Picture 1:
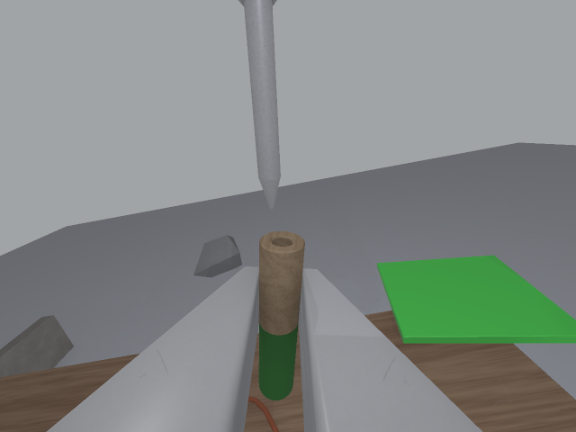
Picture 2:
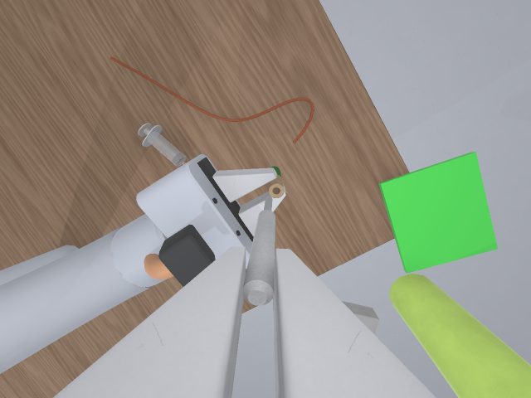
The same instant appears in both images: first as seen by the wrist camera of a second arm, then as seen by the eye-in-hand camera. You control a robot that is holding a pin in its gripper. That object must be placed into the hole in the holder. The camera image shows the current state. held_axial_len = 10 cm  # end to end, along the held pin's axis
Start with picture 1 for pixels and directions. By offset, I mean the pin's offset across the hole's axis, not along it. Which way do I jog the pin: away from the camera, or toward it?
away
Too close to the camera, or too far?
Too close.
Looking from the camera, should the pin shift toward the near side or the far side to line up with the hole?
Far side
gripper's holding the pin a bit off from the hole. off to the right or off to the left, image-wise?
to the left
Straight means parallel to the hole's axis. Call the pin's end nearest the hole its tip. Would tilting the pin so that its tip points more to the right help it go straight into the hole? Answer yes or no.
no
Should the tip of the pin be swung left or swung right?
It should be swung left.
